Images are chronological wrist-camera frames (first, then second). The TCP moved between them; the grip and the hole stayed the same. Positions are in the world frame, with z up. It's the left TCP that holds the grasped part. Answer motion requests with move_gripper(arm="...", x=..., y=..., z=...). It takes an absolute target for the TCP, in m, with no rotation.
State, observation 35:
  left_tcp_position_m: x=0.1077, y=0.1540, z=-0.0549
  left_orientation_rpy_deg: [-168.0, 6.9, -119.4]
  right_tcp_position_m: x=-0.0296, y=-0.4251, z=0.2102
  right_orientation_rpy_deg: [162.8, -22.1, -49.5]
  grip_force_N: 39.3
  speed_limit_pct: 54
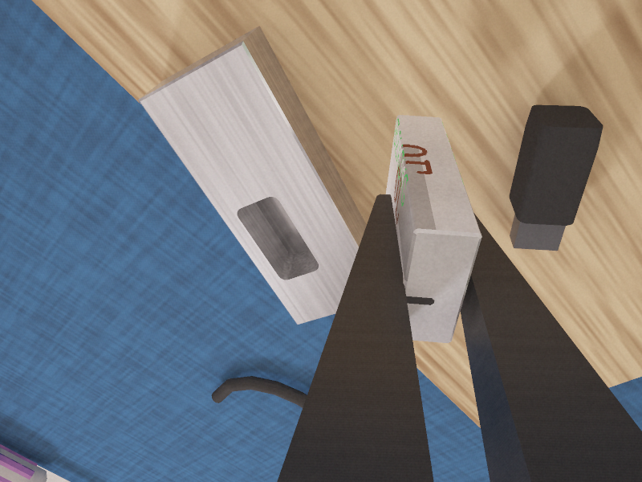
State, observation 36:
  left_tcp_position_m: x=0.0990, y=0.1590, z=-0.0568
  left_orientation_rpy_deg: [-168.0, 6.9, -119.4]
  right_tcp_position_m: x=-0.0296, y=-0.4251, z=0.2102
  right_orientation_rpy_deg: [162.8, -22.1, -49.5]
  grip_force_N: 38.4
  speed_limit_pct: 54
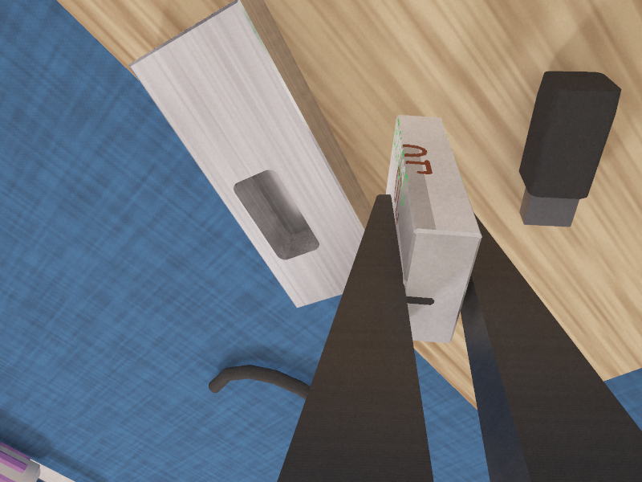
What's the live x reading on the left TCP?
0.0990 m
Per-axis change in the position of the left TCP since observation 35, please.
x=-0.0087, y=0.0050, z=-0.0019
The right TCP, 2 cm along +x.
move_gripper(arm="right", x=-0.0096, y=-0.4251, z=0.2102)
